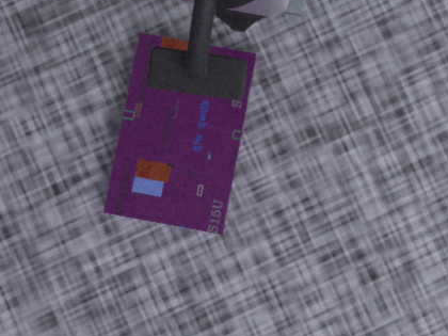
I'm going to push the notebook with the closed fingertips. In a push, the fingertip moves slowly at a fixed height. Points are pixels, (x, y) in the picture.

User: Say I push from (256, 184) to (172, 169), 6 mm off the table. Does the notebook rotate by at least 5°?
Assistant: Yes

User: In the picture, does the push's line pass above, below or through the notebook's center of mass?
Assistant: Below it

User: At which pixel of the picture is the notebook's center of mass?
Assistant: (181, 133)

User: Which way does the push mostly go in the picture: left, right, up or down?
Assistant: left
